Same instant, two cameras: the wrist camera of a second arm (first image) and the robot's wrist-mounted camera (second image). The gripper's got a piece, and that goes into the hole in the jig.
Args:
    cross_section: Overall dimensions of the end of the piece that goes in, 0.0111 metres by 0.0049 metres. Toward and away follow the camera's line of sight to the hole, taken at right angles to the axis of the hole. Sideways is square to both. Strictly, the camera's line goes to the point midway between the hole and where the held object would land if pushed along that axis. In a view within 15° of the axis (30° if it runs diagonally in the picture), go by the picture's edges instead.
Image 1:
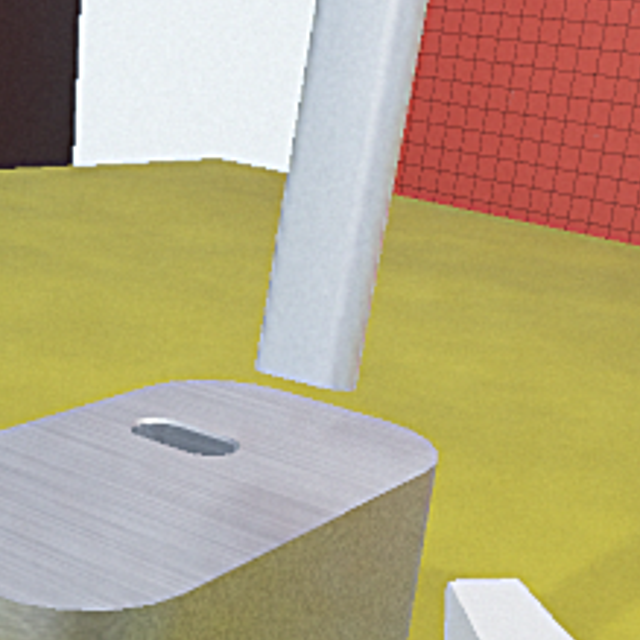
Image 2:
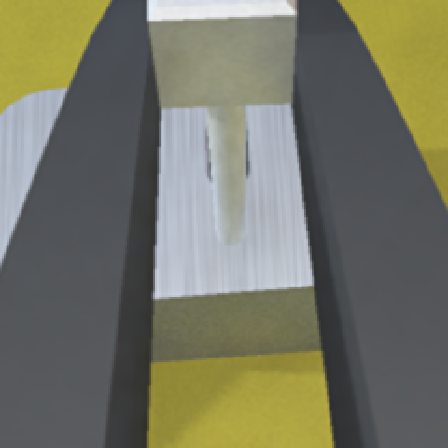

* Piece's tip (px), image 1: (304, 378)
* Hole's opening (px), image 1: (183, 436)
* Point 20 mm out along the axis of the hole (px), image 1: (198, 252)
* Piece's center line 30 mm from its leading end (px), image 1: (359, 67)
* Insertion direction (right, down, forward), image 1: [-0.08, 0.92, 0.39]
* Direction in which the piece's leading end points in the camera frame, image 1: [-0.15, 0.95, 0.27]
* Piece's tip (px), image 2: (230, 210)
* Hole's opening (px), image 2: (228, 150)
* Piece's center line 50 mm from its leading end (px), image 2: (224, 73)
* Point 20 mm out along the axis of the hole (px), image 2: (207, 104)
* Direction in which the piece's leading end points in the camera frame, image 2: [0.02, 0.46, 0.89]
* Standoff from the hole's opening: 10 mm
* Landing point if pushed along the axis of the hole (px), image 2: (239, 229)
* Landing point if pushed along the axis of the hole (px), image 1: (294, 467)
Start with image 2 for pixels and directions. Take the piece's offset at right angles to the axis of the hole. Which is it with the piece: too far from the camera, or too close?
Too close to the camera, 13 mm.
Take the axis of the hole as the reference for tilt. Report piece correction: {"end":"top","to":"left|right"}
{"end":"top","to":"left"}
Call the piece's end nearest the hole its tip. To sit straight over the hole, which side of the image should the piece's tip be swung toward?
Right
